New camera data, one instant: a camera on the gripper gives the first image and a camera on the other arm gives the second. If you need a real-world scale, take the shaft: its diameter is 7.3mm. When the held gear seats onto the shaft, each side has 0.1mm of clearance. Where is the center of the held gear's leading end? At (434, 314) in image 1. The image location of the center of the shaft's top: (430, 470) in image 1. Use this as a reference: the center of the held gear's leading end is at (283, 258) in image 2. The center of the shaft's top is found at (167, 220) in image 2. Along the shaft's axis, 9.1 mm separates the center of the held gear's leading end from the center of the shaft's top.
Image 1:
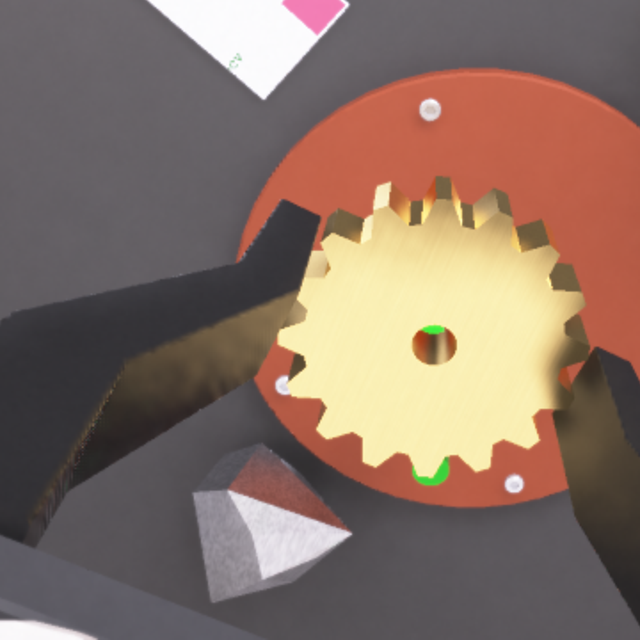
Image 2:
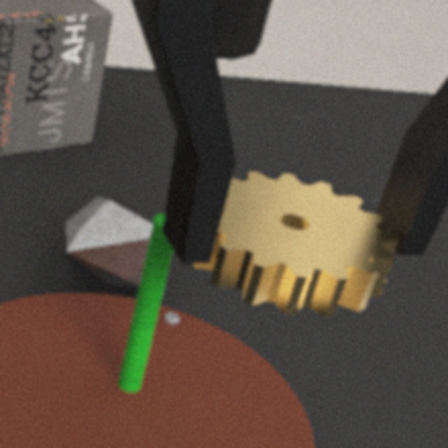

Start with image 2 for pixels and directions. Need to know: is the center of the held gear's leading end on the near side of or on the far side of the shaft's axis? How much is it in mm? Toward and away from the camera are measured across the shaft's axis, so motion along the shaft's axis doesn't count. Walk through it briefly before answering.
Image 2: leading end at (283, 258), shaft at (167, 220)
Image 1: leading end at (434, 314), shaft at (430, 470)
Let g be the gap along the axis, d the offset away from image 2's camera, and s the offset to the right in image 2
s ≈ 32.5 mm
In image 2 it looks -3.5 mm out along the axis: 0.88 g + 0.48 d - 0.03 s = -3.5
In image 1 it looks 0.6 mm across the axis (right is positive): -0.84 d - 0.55 s = 0.6
Solving: g = 9.1 mm, d = -22.0 mm
Final answer: near side, 22.0 mm

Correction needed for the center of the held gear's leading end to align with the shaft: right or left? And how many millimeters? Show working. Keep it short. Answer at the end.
Leading end at (283, 258), shaft at (167, 220)
Gap along the axis ≈ 9.1 mm
Pushed straight on, it lands at (273, 288)
Its miss has a component of 120.6 px right
Scale that way ≈ 3.71 px/mm
Offset = 120.6 / 3.71 = 32.5 mm
Final answer: left, 32.5 mm

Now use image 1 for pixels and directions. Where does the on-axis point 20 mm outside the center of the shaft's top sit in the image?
(430, 540)

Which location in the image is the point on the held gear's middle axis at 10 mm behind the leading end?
(434, 342)

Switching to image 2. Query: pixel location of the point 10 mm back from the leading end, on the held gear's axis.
(293, 225)

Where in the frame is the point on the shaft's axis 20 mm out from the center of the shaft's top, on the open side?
(181, 155)

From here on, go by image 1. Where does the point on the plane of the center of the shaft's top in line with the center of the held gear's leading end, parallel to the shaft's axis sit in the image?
(433, 291)
